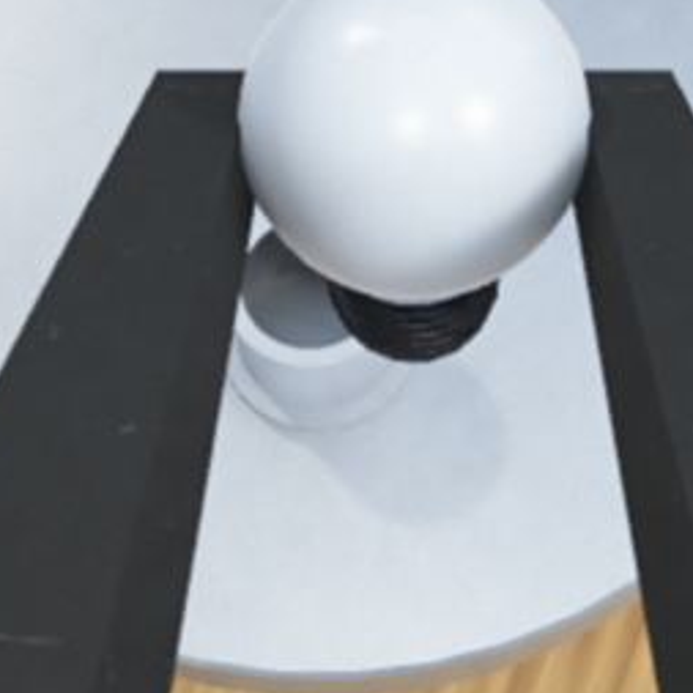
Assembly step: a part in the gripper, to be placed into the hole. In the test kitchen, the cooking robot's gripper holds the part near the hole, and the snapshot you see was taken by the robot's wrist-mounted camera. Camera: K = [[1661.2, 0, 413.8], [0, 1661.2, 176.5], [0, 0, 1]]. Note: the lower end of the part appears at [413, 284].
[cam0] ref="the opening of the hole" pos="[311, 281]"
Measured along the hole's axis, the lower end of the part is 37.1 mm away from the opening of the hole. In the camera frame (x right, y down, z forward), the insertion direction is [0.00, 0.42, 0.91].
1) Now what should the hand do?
Move the part 9 mm left and 16 mm farther from the camera. Then guide it straight in.
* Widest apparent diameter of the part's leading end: 166 px
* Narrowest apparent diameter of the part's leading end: 154 px
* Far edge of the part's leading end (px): [405, 208]
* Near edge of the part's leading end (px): [421, 363]
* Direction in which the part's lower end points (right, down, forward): [0.00, 0.42, 0.91]
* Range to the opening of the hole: 17.4 cm
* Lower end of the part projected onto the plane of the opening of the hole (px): [413, 418]
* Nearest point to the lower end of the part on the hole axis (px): [286, 120]
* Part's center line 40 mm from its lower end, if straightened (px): [412, 36]
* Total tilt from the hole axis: 0°
